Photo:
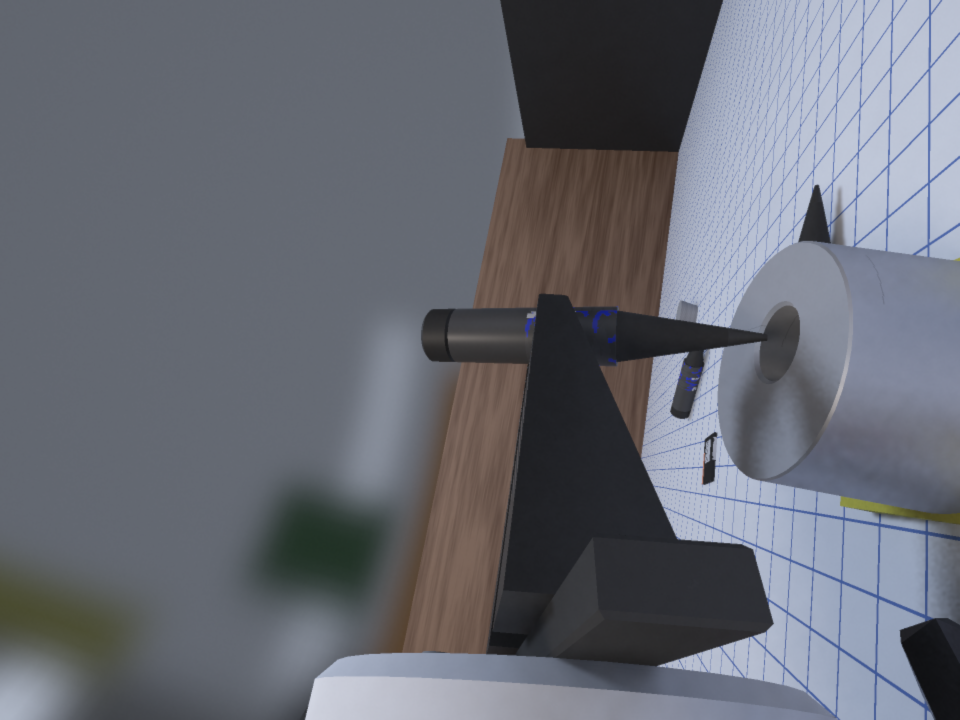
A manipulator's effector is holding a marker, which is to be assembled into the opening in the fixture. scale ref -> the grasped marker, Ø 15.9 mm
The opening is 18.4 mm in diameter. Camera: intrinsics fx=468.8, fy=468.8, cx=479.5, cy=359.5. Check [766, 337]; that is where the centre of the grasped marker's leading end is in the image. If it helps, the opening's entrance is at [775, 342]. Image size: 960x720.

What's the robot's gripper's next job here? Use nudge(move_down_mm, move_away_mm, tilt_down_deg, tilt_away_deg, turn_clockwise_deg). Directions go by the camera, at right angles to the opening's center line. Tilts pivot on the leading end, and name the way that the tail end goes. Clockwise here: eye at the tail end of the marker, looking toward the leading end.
nudge(1.0, 0.6, -10, -13, 0)
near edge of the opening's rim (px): [795, 346]
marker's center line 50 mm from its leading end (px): [558, 336]
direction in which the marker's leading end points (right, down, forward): [0.94, 0.02, -0.34]
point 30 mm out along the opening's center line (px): [647, 322]
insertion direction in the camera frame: [0.98, 0.17, -0.11]
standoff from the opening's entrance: 2.4 mm
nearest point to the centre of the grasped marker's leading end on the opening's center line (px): [764, 341]
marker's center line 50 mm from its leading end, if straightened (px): [558, 304]
